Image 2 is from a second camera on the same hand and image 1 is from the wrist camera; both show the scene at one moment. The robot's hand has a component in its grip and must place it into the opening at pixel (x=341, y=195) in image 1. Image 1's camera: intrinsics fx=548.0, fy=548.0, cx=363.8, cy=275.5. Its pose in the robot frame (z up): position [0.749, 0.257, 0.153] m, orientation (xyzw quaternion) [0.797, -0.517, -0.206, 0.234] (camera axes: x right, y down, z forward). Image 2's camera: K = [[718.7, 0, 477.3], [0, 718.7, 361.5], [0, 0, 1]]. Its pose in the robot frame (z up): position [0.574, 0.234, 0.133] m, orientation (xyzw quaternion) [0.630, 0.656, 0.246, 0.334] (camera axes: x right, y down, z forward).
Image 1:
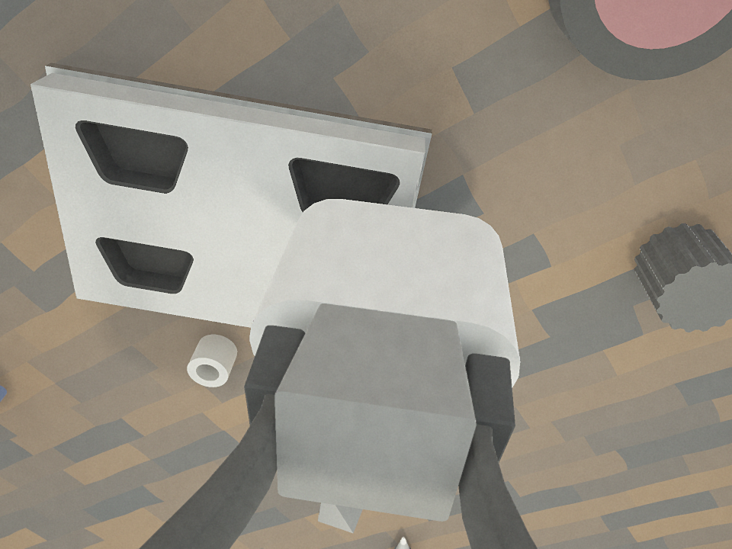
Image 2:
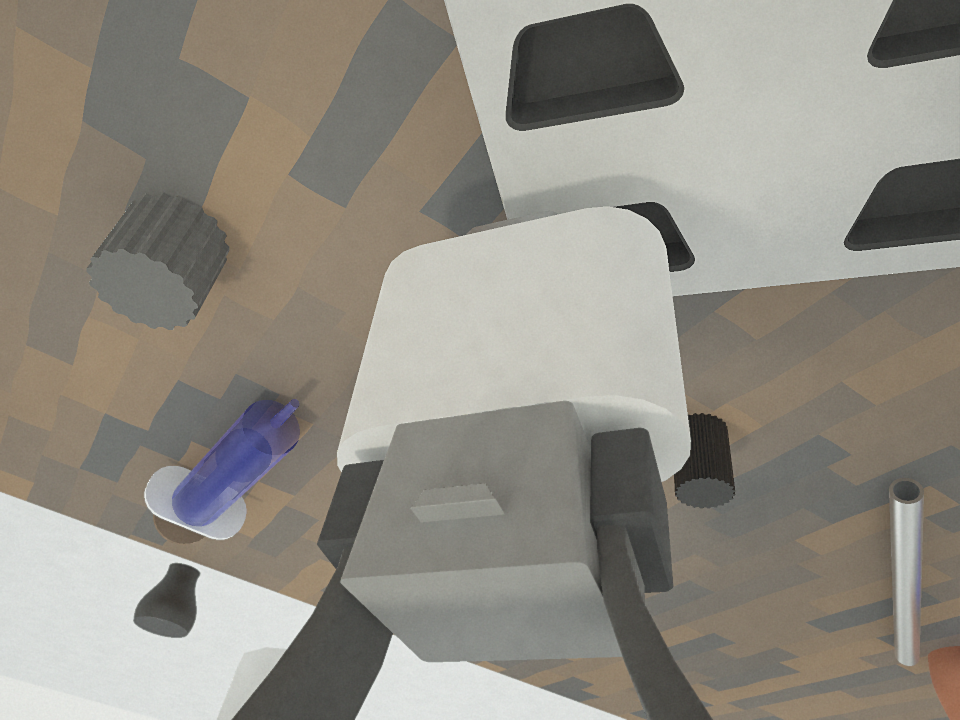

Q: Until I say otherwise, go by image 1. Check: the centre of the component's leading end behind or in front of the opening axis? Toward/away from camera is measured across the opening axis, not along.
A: Behind
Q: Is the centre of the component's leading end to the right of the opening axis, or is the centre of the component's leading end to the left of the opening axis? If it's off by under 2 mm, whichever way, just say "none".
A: Right
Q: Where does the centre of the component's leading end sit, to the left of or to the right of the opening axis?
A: Right
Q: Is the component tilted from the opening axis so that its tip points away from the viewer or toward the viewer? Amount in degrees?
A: 0°
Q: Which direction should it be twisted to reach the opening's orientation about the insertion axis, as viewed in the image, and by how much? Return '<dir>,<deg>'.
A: clockwise,4
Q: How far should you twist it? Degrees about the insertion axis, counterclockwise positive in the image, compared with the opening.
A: -4
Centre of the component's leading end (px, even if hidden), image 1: [399, 231]
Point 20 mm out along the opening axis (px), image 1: [332, 230]
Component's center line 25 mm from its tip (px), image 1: [392, 281]
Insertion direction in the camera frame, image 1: [0.09, -0.59, 0.81]
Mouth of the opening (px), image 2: [614, 244]
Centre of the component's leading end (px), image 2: [521, 249]
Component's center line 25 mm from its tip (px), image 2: [515, 335]
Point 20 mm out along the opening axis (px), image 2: [614, 309]
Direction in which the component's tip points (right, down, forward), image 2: [0.09, -0.74, 0.66]
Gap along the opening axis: 5.1 mm
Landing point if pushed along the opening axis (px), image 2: [524, 234]
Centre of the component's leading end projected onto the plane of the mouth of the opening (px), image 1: [400, 222]
